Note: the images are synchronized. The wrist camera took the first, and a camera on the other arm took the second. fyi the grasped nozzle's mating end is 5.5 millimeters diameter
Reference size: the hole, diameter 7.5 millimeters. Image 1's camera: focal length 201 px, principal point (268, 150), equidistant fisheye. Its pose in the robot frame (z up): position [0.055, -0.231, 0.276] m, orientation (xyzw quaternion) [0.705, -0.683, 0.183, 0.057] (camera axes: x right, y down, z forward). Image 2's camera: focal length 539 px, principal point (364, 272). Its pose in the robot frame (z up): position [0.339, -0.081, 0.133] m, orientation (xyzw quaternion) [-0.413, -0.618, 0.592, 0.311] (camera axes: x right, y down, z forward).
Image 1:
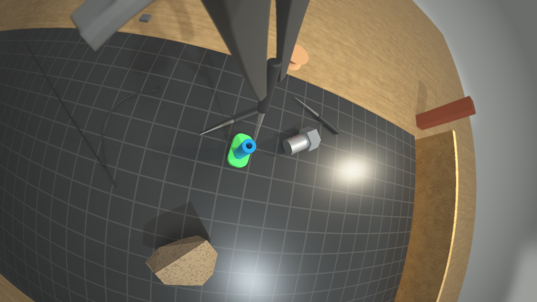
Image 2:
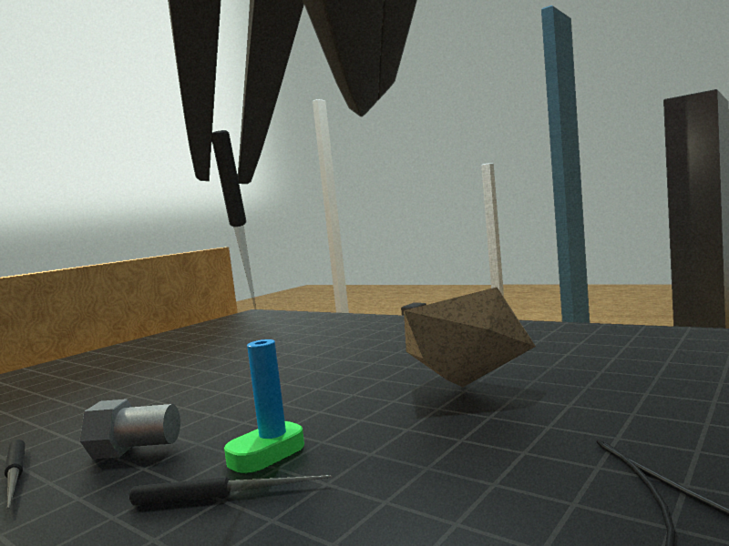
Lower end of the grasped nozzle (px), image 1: (254, 141)
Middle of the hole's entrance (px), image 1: (249, 145)
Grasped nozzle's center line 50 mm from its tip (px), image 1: (261, 111)
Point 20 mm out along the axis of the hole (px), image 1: (254, 141)
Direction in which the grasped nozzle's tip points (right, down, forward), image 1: [-0.17, 0.44, 0.88]
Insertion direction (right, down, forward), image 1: [-0.34, 0.17, 0.93]
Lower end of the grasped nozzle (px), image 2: (255, 309)
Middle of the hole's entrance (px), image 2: (261, 342)
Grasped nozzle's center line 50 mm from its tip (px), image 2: (239, 228)
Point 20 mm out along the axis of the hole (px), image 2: (256, 308)
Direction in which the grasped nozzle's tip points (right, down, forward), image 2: [0.09, 0.90, 0.42]
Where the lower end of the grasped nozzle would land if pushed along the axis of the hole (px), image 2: (259, 342)
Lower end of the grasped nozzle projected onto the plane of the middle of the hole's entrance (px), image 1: (249, 145)
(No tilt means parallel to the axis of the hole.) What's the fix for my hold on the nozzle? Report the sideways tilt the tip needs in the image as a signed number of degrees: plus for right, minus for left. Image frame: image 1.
-9°
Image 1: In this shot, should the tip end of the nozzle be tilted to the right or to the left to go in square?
It should be tilted to the left.
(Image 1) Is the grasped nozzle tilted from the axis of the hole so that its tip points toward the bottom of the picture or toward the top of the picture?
Down
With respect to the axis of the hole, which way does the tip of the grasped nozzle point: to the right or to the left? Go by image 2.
Right
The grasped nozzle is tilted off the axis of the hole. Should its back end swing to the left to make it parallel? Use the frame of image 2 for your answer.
No
